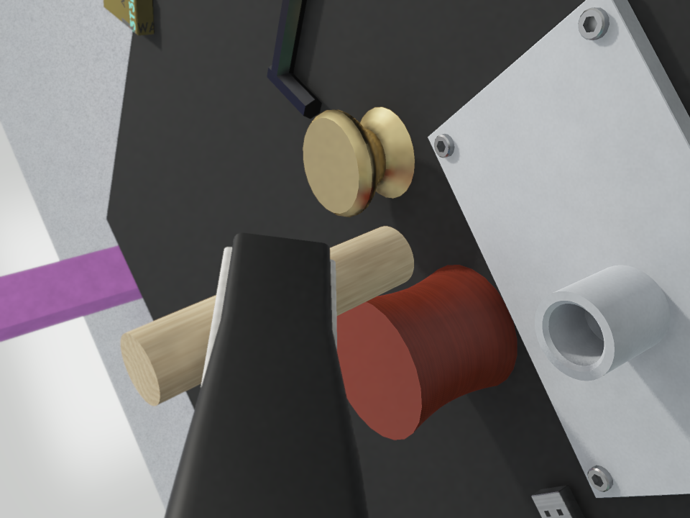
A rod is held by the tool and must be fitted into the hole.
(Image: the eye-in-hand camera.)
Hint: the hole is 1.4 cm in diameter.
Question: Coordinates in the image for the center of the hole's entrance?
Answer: (572, 336)
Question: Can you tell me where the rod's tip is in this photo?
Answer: (391, 255)
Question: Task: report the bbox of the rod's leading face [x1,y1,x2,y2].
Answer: [370, 226, 414, 283]
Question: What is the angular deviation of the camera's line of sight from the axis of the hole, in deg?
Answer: 44 deg
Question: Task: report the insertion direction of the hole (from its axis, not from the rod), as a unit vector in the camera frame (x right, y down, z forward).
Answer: [0.80, -0.27, 0.53]
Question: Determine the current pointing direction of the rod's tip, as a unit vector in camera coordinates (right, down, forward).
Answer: [0.74, -0.32, 0.59]
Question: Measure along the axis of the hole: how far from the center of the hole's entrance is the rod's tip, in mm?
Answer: 22 mm
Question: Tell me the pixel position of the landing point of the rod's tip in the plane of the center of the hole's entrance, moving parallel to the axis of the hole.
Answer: (460, 231)
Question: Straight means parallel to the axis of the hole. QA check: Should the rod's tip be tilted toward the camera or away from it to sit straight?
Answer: The tip should be tilted 4° toward the camera.
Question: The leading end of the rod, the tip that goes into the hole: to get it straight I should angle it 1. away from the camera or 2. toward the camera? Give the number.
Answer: 2
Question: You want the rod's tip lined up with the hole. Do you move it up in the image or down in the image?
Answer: Down
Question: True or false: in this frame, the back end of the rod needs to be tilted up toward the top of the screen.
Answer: True
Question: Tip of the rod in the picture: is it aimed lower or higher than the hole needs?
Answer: higher
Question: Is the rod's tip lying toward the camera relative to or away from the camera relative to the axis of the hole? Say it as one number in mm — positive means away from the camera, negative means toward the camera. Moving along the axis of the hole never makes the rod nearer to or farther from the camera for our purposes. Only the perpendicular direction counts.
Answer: 19
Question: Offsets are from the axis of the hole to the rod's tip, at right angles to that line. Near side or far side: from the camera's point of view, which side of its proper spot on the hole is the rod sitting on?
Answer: Far side
